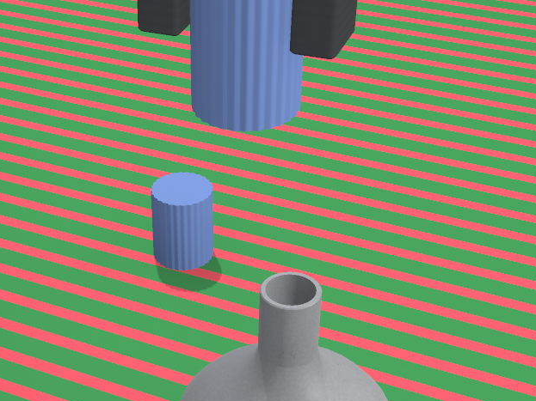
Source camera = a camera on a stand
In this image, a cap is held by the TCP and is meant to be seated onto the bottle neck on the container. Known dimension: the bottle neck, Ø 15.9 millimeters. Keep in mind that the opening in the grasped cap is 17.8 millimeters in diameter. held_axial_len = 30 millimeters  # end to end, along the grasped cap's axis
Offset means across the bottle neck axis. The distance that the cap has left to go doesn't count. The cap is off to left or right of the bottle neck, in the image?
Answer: Left
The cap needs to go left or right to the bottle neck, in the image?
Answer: Right
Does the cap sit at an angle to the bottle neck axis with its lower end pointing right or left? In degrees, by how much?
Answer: 0 degrees
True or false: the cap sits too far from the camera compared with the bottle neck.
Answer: False
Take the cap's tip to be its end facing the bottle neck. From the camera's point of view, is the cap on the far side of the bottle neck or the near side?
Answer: The near side
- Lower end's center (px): (245, 104)
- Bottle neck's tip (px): (290, 289)
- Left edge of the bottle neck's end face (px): (259, 288)
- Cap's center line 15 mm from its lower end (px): (246, 39)
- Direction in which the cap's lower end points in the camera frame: [0.05, 0.77, 0.64]
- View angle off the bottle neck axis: 52 degrees
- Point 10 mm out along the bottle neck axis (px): (292, 258)
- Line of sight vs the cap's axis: 61 degrees
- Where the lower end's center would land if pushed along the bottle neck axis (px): (241, 325)
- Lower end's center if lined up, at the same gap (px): (301, 71)
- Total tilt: 0 degrees
